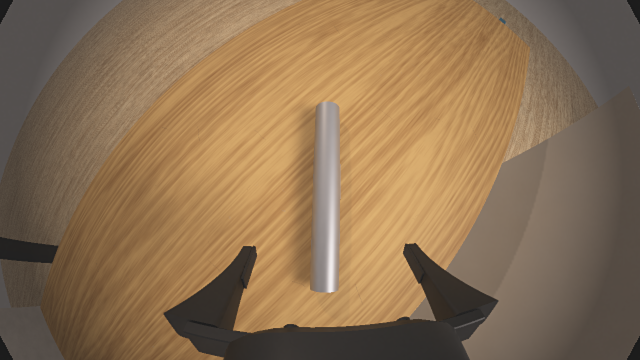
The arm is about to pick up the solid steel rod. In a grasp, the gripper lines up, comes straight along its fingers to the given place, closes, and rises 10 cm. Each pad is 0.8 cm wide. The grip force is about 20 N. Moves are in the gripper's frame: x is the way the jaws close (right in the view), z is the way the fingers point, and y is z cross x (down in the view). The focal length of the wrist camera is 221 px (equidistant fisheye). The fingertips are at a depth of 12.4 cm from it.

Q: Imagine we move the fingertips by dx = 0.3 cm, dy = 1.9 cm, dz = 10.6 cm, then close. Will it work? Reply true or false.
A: false

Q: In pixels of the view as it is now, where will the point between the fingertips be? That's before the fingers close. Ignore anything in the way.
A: (326, 203)

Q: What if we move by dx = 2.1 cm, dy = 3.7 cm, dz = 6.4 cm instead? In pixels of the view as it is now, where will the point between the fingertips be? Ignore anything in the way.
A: (348, 239)

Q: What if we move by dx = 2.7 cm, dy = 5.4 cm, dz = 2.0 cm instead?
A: (361, 287)

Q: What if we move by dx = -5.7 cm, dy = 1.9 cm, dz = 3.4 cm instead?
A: (254, 242)

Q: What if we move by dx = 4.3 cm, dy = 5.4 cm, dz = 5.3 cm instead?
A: (371, 260)

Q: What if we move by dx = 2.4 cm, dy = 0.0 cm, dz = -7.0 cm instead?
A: (408, 356)

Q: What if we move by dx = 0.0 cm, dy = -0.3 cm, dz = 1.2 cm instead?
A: (330, 235)

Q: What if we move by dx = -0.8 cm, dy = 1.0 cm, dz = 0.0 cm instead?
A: (318, 265)
